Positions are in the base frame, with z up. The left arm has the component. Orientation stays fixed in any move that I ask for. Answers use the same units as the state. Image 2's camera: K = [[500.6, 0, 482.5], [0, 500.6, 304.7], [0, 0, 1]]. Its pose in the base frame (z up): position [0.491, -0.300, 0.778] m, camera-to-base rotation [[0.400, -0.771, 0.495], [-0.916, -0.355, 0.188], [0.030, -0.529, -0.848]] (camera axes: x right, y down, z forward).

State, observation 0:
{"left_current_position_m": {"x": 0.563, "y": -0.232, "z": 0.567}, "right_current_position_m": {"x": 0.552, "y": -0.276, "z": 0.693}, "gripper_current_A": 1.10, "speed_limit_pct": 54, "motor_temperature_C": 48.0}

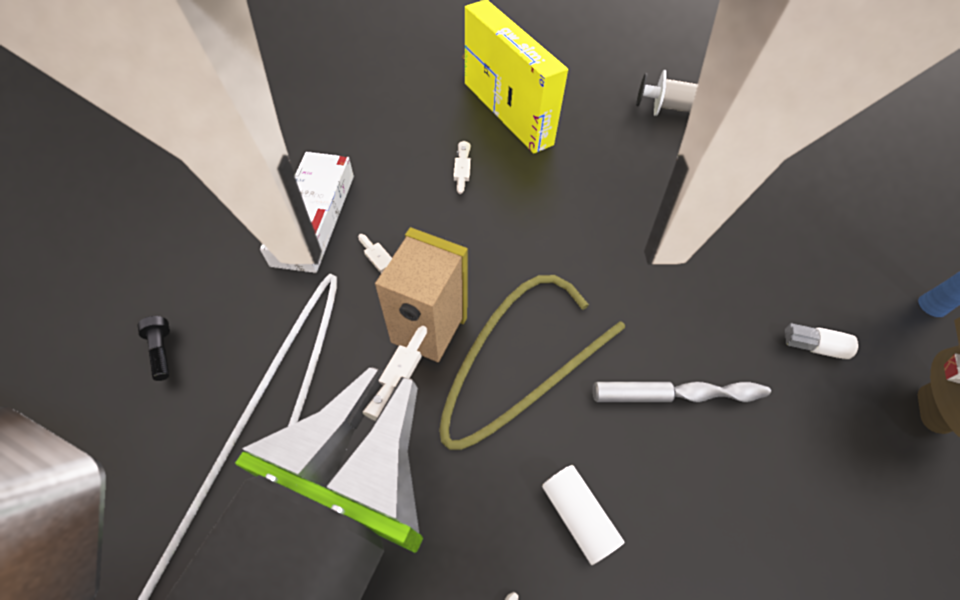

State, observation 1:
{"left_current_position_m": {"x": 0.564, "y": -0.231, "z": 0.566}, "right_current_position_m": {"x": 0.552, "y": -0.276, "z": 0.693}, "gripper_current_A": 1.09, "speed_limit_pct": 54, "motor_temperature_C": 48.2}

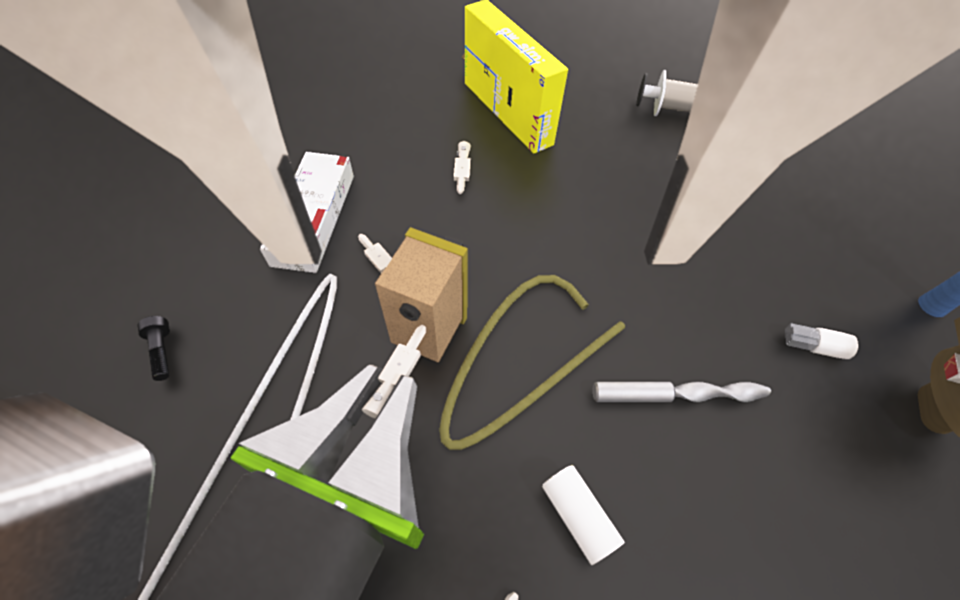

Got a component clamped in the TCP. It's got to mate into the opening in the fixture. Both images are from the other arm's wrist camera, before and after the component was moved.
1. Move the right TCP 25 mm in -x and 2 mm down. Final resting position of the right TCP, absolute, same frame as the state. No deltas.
{"x": 0.527, "y": -0.276, "z": 0.691}
